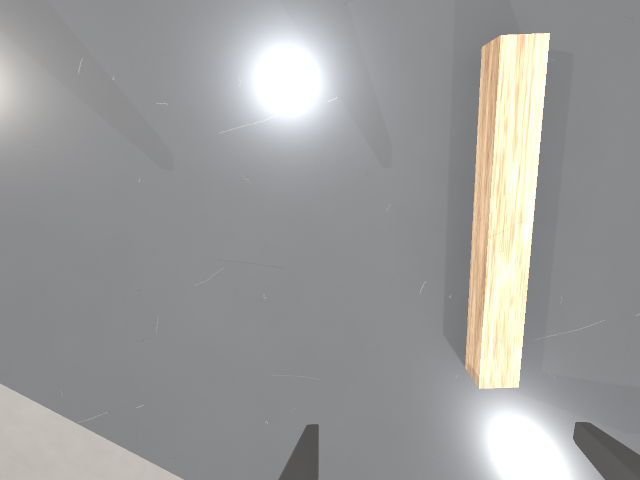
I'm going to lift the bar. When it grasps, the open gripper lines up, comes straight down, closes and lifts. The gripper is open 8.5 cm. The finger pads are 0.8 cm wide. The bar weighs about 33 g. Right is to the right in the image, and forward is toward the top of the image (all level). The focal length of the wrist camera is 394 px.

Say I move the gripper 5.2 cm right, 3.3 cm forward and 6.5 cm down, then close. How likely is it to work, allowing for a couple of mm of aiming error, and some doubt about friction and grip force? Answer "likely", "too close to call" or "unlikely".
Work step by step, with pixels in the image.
Open fingertips: (429, 276) and (609, 274)
Their height above the table: 0.8 cm
Way in: clear.
The fingers overlap it by 1.1 cm from their tips.
Width at the pads: 1.9 cm
Once gripped, the pads press on it about 5° from head-on.
Weight: about 33 g
Center of mass: (501, 225), 2.5 cm horizontally from the middle of where it's gripped
The pads can hold that.
Answer: likely

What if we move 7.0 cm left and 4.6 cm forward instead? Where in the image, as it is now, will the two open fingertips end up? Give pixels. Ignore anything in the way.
(92, 303) and (368, 301)

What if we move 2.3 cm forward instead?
(318, 370) and (584, 368)

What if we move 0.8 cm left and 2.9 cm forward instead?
(292, 352) and (561, 350)

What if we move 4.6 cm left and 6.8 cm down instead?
(227, 337) and (396, 335)

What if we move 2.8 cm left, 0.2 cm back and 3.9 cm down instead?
(254, 372) and (451, 370)

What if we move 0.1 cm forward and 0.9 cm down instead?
(319, 412) and (557, 410)

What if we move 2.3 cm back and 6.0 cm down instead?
(319, 388) and (491, 386)
